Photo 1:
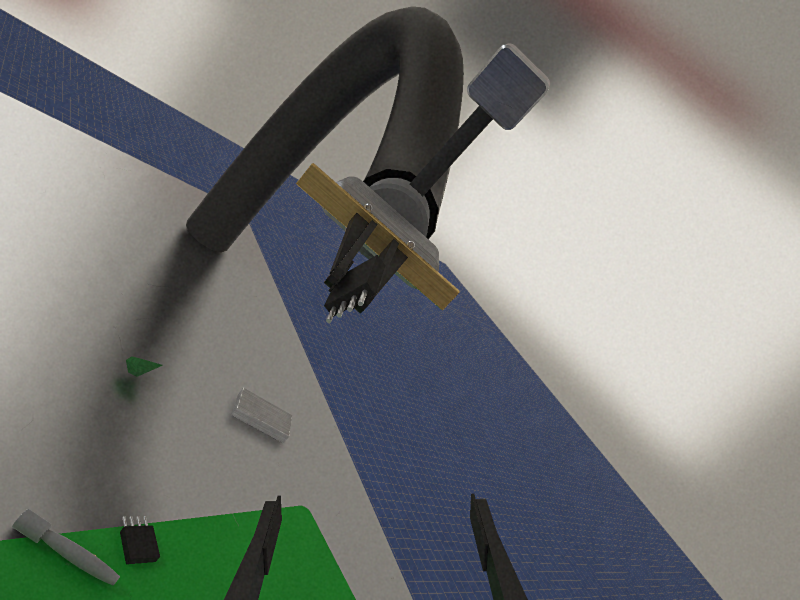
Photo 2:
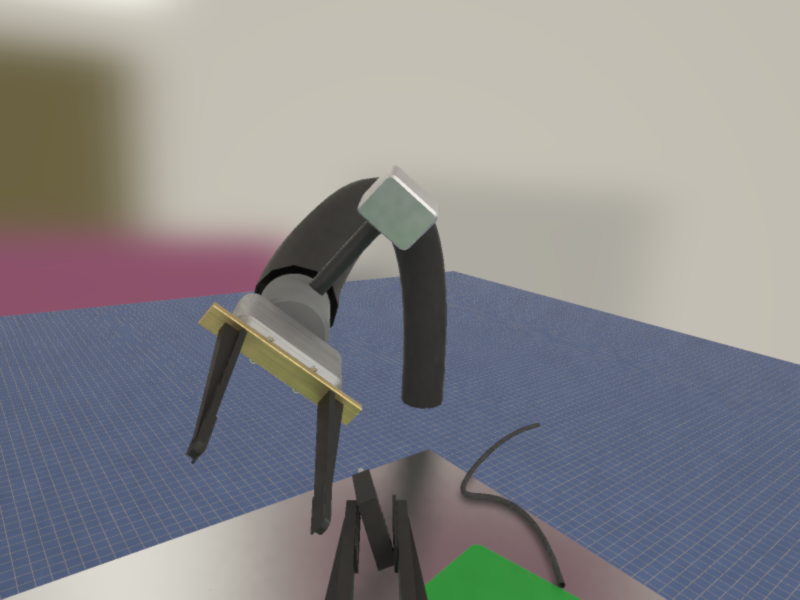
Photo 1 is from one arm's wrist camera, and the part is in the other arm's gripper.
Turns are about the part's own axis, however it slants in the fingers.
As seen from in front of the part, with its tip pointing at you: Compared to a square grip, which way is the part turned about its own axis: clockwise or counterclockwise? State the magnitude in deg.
17° clockwise
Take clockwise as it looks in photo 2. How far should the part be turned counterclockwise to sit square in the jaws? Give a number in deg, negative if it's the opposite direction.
-17
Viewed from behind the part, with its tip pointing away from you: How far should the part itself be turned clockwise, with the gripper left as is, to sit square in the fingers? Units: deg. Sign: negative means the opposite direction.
+17
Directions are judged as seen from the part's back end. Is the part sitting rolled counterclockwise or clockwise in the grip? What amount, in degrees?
17° counterclockwise
